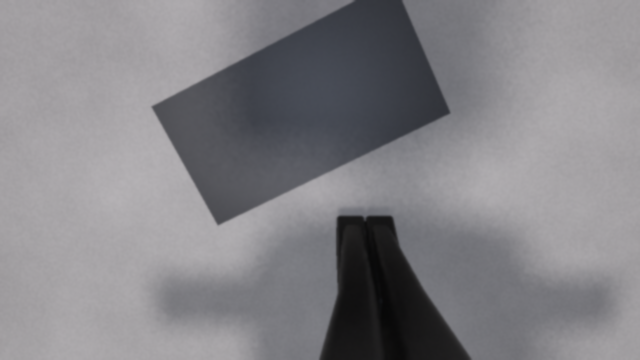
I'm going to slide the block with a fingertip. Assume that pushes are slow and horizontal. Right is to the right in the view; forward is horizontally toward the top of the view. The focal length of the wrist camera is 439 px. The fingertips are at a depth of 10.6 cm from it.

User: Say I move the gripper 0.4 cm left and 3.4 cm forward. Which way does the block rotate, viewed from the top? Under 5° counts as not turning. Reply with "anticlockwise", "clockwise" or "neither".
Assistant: anticlockwise

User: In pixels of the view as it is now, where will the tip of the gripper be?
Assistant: [349, 87]

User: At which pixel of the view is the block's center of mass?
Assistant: [302, 108]

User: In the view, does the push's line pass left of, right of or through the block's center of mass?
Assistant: Right of it

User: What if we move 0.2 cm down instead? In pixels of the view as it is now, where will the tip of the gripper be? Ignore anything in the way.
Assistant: [363, 228]
